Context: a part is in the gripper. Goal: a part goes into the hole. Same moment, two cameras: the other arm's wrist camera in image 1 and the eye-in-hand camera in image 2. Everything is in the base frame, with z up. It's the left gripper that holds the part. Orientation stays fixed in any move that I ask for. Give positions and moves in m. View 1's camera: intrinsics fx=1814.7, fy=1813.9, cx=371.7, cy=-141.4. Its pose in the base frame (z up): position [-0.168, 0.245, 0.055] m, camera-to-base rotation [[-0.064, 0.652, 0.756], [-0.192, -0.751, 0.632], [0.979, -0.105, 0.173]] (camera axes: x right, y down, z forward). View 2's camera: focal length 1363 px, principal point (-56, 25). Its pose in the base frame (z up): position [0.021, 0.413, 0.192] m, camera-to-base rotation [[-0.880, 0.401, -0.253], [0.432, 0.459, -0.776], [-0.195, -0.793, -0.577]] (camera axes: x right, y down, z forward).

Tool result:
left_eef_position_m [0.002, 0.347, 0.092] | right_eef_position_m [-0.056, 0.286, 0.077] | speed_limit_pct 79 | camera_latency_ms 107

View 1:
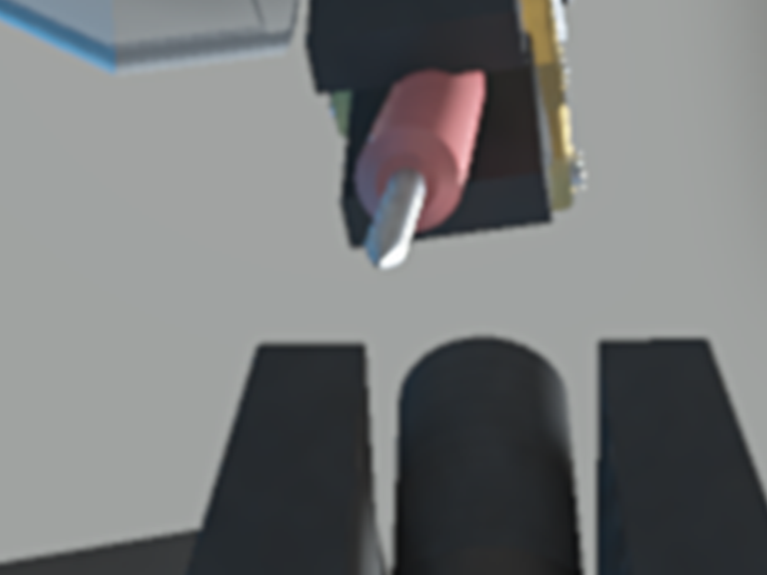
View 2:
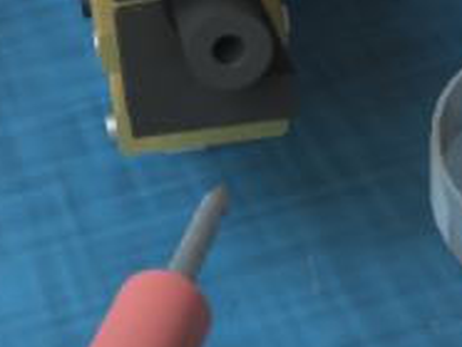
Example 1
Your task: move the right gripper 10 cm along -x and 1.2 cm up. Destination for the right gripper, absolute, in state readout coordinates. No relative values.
[-0.156, 0.286, 0.089]
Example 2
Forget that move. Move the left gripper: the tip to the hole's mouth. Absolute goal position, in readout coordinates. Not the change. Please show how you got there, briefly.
Now at [0.002, 0.347, 0.092]
Move by [-0.014, -0.018, 0.002]
x: 0.002 - 0.014 = -0.012
y: 0.347 - 0.018 = 0.329
z: 0.092 + 0.002 = 0.094
Final answer: [-0.012, 0.329, 0.094]
